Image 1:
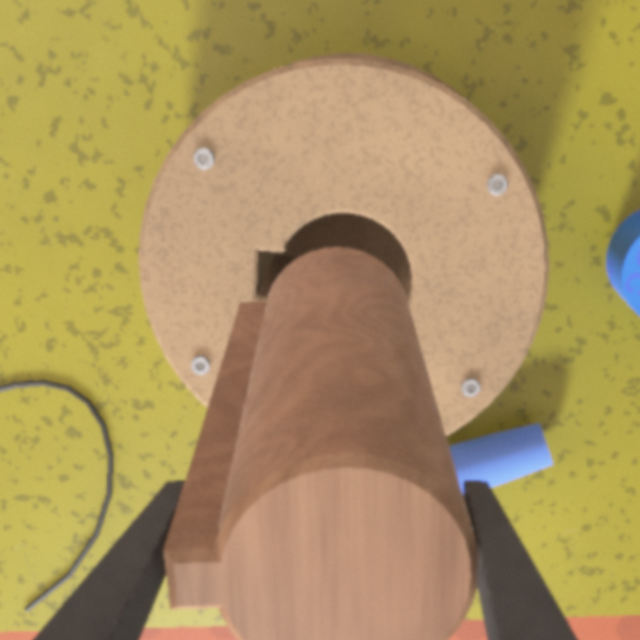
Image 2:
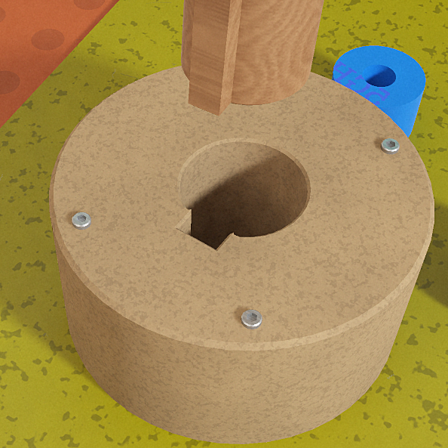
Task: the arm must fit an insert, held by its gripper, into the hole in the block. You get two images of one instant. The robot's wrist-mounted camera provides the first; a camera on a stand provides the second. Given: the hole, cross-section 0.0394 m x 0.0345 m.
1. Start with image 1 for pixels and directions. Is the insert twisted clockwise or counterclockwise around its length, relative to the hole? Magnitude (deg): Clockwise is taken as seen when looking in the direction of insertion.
4.9° counterclockwise
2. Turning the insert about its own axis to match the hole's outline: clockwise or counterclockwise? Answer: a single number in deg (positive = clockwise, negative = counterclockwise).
4.9
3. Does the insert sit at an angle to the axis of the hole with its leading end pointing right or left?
Left
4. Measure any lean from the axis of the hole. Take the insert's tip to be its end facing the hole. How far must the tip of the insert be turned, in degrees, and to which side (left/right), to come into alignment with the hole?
3.2 degrees, right
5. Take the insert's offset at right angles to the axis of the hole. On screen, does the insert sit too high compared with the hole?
Yes
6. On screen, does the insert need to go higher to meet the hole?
No
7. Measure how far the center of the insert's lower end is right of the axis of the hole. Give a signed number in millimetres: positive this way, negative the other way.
0
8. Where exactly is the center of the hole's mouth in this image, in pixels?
(344, 281)
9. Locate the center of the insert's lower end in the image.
(337, 317)
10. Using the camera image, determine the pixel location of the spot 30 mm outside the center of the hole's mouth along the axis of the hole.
(338, 315)
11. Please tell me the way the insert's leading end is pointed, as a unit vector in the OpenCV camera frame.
[-0.05, -0.38, 0.93]
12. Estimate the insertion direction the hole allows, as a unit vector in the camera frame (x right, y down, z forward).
[0.00, -0.37, 0.93]
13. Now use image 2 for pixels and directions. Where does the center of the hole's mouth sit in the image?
(243, 185)
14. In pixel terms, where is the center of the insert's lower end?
(245, 65)
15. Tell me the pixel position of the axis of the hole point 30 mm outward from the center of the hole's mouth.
(251, 102)
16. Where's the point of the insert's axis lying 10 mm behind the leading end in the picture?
(249, 30)
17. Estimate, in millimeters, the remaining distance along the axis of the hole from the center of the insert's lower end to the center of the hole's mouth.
40 mm
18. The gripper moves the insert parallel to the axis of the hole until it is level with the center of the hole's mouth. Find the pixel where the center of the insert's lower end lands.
(235, 181)
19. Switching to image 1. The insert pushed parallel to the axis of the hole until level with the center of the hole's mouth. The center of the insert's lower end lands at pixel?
(344, 271)
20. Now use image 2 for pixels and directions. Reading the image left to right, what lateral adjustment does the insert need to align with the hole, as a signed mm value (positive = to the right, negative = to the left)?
+2 mm
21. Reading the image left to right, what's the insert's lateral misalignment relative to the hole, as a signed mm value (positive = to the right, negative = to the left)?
-2 mm
